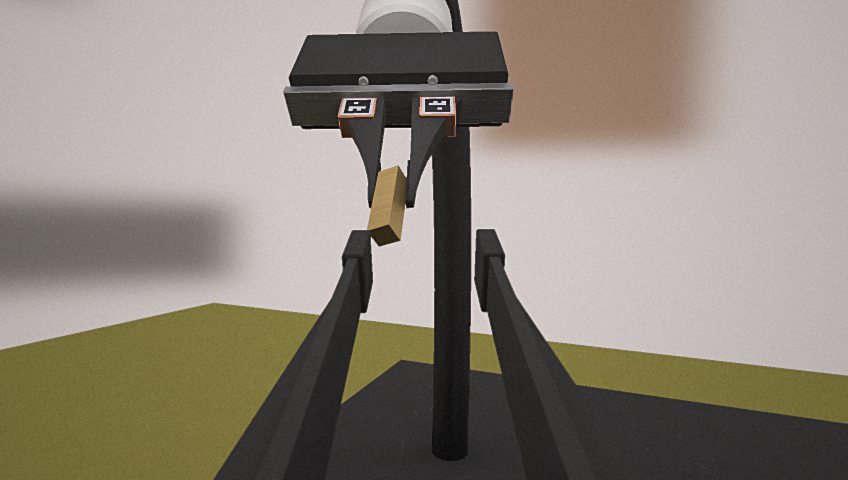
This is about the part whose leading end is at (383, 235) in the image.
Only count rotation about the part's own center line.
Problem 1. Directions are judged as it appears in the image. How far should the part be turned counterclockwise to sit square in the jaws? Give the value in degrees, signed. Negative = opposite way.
-24
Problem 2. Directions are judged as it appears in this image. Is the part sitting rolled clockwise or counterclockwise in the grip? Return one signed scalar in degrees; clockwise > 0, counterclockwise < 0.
-24
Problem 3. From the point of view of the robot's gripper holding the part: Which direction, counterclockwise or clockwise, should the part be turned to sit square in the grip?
counterclockwise
